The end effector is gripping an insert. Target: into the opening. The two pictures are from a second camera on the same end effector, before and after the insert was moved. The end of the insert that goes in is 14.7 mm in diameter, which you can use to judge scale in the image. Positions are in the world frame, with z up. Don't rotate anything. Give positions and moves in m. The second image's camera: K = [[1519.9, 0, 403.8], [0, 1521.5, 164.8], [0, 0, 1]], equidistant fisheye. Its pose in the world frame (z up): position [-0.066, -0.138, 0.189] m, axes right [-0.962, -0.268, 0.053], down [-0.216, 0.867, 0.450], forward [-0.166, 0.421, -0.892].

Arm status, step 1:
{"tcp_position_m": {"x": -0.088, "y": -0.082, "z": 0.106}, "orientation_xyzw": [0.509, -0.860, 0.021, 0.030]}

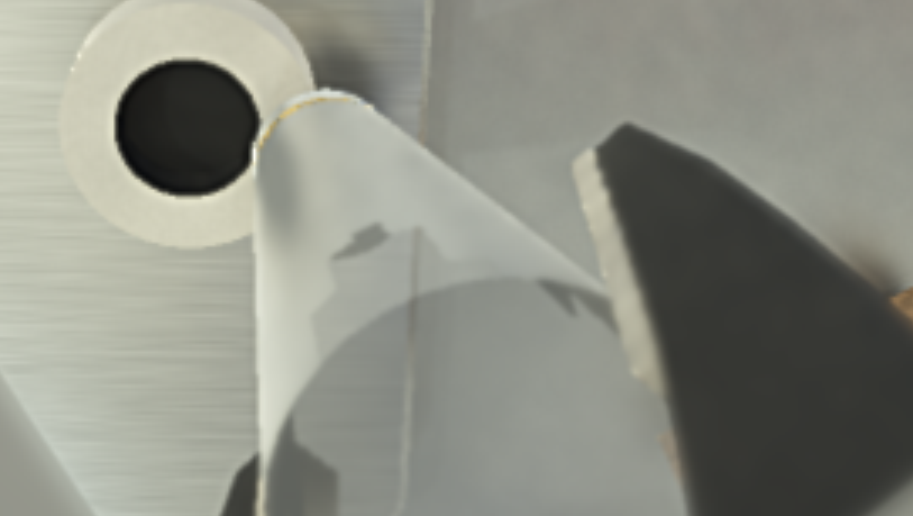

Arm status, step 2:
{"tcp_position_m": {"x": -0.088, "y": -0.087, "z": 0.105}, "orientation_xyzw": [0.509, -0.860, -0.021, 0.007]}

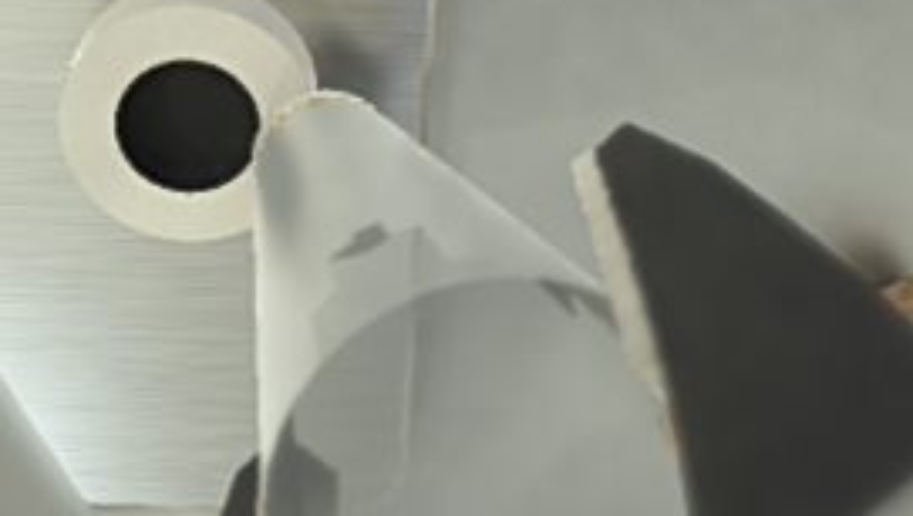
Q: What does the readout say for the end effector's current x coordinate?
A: -0.088

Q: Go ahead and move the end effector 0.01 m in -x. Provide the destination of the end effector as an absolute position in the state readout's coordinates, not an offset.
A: {"x": -0.098, "y": -0.087, "z": 0.105}

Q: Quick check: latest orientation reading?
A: [0.509, -0.860, -0.021, 0.007]

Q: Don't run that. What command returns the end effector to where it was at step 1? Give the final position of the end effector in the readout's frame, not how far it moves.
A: {"x": -0.088, "y": -0.082, "z": 0.106}
